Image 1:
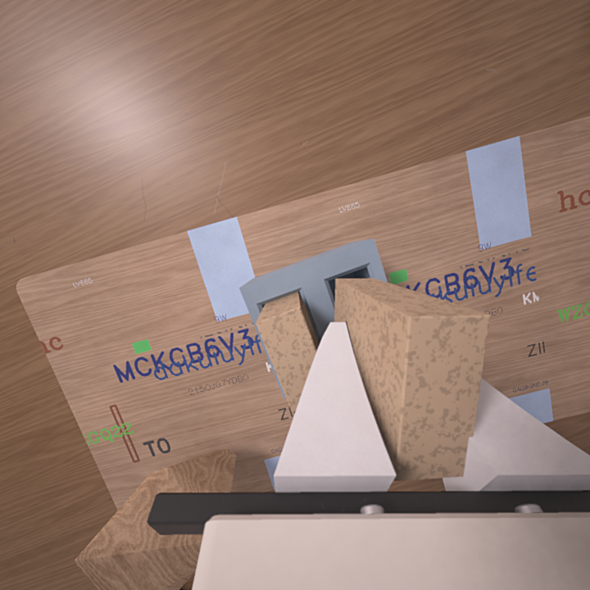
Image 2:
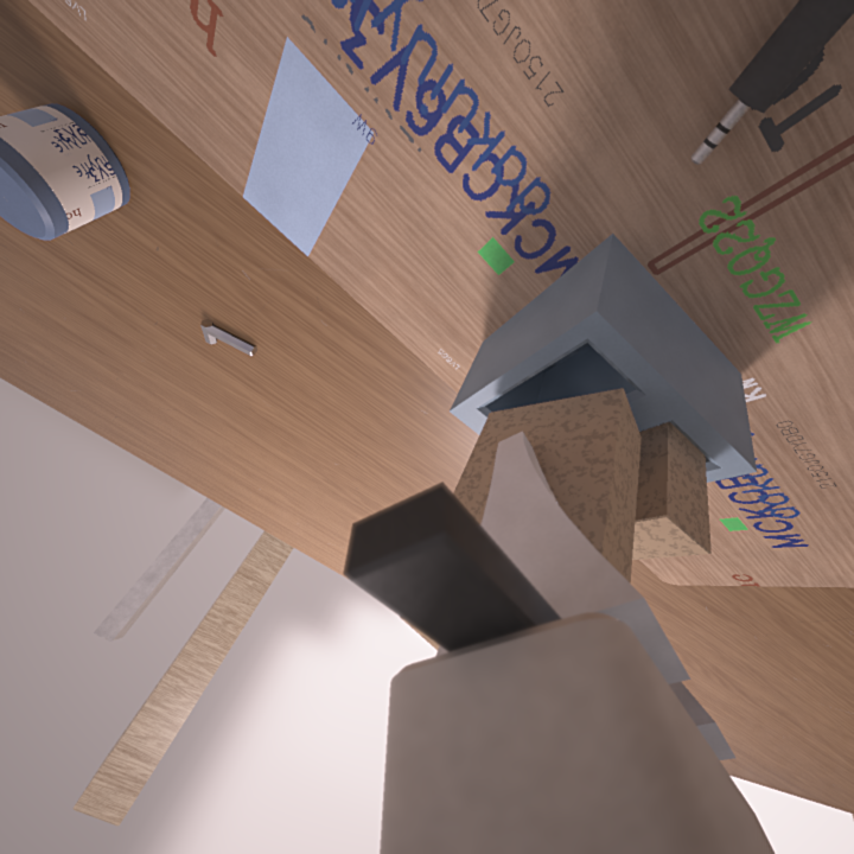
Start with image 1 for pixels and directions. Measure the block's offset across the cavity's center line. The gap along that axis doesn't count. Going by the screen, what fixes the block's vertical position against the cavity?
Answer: Bring it higher
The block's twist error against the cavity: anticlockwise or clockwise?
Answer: The twist error is clockwise.
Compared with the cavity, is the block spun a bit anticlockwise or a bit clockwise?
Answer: clockwise
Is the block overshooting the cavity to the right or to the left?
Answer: left
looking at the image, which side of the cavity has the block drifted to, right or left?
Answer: left
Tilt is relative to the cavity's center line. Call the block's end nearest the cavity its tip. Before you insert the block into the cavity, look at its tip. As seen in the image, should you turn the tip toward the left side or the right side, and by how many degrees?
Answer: The right side, 4 degrees
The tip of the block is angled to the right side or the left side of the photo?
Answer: It is angled to the left side.
